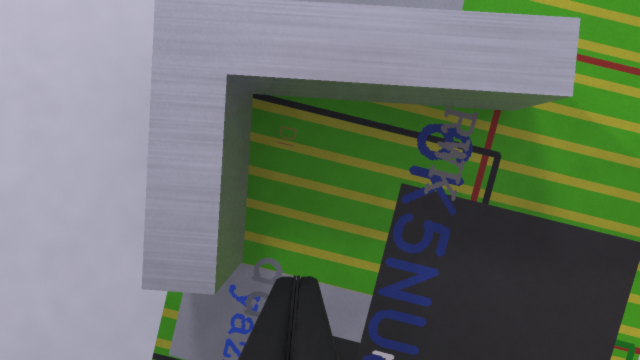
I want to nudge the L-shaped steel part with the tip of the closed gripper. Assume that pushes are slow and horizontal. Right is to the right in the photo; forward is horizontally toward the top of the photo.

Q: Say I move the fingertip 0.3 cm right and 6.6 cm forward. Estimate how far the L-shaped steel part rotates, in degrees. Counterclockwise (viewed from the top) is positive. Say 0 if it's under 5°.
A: 0
